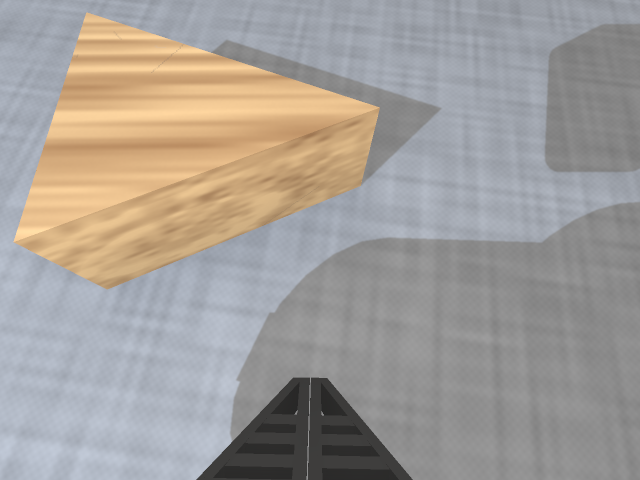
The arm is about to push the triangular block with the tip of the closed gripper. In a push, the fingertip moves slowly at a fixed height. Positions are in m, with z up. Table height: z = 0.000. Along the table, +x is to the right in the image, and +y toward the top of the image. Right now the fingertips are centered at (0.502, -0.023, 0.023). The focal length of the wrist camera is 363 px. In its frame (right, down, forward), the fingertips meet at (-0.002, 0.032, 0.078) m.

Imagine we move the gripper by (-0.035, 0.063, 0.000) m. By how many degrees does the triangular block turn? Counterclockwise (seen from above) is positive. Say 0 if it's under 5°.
0

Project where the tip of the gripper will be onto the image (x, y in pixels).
(187, 147)

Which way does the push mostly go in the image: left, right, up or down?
up
